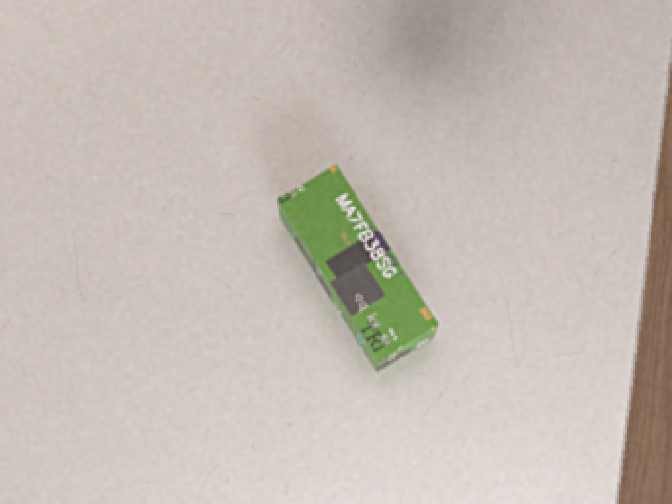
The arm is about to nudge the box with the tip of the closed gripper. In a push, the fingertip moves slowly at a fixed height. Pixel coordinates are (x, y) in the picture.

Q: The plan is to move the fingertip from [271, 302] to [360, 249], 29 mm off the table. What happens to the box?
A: It slides, and turns clockwise by about 50° (seen from above).
